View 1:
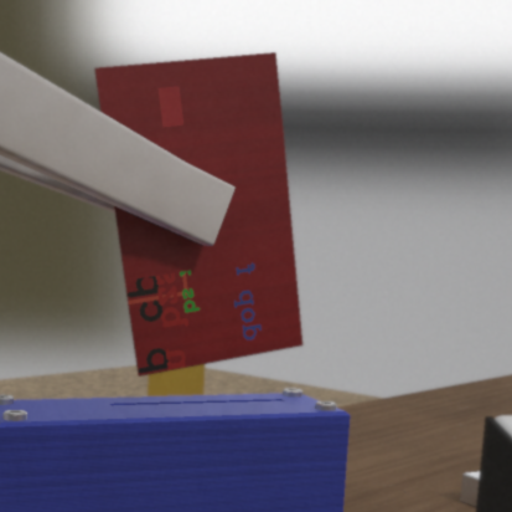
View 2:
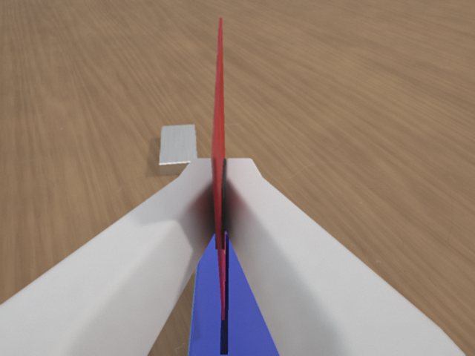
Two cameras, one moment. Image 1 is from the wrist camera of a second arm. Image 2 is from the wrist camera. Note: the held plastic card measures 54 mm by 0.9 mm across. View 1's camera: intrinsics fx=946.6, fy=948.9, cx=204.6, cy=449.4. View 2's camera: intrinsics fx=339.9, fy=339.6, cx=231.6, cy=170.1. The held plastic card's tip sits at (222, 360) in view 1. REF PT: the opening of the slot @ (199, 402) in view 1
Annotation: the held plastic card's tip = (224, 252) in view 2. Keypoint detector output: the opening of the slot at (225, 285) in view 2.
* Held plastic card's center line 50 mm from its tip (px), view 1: (203, 192)
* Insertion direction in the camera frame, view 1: [-0.04, 0.97, 0.23]
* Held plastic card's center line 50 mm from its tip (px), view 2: (221, 174)
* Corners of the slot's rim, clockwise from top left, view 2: (223, 233), (229, 233), (228, 354), (219, 354)
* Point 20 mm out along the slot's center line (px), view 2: (224, 256)
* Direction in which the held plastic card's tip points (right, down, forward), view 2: [0.00, 0.66, 0.75]
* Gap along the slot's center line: 12.6 mm
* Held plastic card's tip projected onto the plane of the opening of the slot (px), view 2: (224, 270)
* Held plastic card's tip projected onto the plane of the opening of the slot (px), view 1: (221, 401)

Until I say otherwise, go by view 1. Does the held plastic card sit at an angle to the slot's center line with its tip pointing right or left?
Right

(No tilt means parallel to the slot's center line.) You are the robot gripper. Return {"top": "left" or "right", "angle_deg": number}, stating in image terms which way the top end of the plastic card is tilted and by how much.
{"top": "left", "angle_deg": 9}

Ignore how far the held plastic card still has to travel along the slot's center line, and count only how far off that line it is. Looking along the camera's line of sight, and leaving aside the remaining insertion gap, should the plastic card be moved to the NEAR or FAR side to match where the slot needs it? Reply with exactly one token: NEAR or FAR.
NEAR

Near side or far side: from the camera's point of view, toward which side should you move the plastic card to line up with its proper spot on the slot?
Near side

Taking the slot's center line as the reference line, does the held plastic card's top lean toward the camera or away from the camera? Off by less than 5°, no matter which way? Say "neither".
neither

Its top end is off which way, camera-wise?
Toward the camera.

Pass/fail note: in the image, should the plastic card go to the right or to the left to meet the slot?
To the left

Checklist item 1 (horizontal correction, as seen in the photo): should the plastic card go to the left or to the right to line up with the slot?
Left
